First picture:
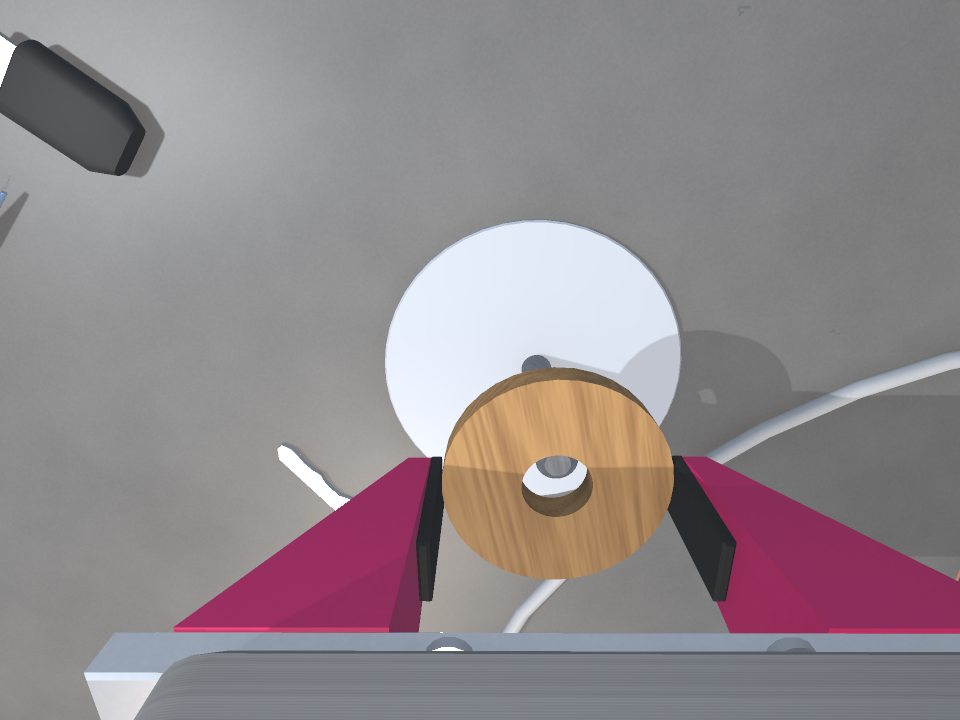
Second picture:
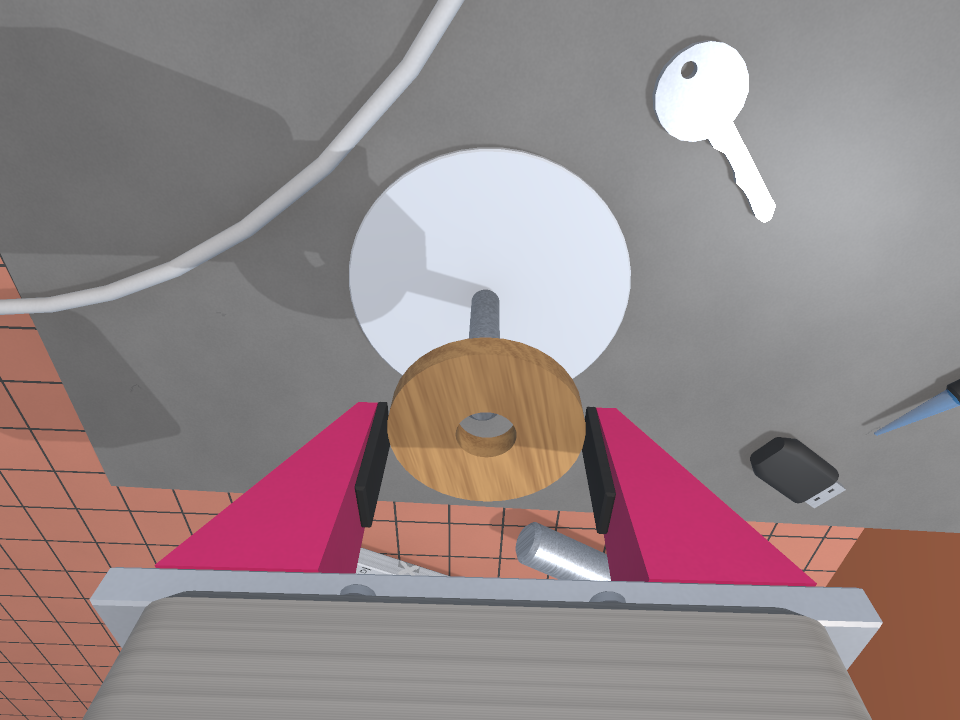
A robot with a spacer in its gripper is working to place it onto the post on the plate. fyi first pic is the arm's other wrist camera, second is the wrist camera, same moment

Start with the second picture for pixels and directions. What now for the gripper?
It's lined up and straight, so guide it straight on.
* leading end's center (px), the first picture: (553, 468)
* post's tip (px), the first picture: (557, 464)
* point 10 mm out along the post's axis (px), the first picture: (564, 493)
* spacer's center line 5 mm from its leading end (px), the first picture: (556, 482)
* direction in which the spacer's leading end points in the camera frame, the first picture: [0.01, -0.34, 0.94]
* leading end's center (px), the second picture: (486, 416)
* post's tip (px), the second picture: (481, 411)
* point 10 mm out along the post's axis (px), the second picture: (480, 440)
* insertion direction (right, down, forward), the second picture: [0.02, -0.57, 0.82]
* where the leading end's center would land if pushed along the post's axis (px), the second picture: (486, 411)
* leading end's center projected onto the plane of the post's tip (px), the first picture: (552, 464)
